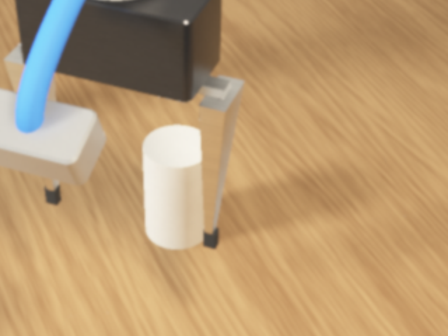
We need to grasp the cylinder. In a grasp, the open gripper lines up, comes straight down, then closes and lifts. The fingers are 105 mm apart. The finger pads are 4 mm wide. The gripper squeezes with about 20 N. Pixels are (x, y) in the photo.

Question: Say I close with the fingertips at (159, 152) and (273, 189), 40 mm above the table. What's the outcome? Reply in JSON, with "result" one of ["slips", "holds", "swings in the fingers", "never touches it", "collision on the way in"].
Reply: {"result": "never touches it"}
